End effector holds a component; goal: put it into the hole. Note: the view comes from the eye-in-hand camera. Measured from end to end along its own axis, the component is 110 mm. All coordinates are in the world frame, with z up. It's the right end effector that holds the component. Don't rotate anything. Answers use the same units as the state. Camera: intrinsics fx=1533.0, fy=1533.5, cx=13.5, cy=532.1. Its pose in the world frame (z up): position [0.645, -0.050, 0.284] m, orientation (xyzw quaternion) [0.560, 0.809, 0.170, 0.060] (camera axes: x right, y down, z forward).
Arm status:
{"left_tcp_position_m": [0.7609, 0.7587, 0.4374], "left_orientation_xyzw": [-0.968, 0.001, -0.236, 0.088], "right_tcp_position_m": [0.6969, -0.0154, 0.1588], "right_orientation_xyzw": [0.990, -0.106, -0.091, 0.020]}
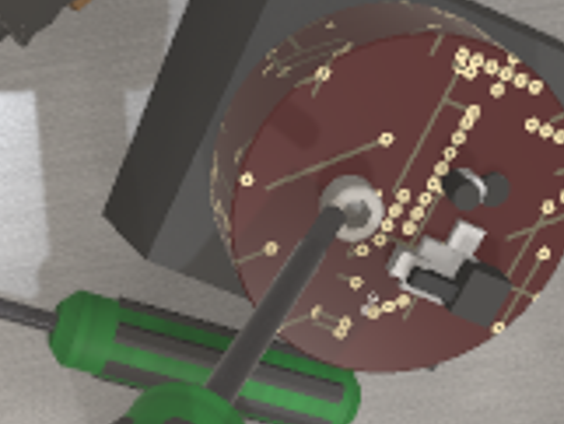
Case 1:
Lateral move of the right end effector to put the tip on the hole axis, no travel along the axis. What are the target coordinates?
[0.6968, -0.0106, 0.1588]
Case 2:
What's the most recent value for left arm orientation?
[-0.968, 0.001, -0.236, 0.088]
